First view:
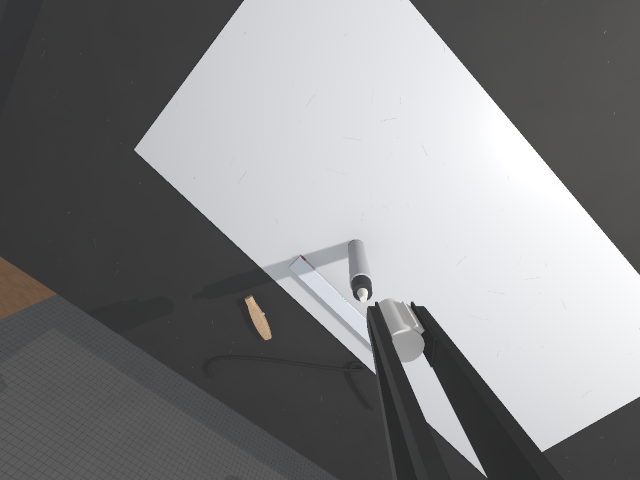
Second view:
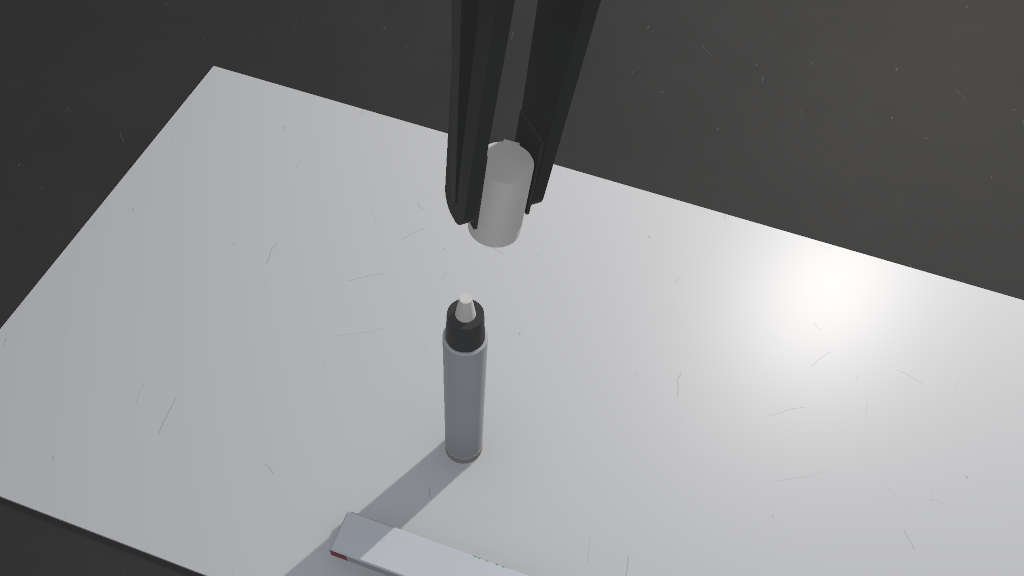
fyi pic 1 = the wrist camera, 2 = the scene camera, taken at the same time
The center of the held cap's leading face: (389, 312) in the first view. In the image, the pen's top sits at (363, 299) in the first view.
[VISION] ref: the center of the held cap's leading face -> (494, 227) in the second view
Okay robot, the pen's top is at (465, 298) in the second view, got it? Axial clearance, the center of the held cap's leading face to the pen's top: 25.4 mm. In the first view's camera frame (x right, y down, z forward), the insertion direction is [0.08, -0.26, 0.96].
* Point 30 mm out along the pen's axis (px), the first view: (367, 325)
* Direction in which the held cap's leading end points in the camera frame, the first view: [0.00, -0.27, 0.96]
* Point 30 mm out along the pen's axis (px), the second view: (466, 243)
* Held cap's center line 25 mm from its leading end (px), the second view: (503, 172)
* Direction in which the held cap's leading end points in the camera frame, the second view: [-0.13, 0.58, 0.81]
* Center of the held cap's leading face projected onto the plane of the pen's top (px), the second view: (491, 274)
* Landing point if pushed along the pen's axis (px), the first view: (383, 291)
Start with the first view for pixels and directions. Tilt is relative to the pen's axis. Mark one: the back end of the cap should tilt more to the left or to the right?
left
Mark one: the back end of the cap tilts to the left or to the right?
right
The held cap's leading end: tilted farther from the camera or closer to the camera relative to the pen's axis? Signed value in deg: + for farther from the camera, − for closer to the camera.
-2
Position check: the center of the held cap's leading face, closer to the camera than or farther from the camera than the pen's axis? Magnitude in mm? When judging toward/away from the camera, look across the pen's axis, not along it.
Closer, 2 mm
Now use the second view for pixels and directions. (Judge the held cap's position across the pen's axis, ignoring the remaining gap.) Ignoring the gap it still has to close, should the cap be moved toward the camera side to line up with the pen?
Yes
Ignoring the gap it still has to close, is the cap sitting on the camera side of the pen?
No
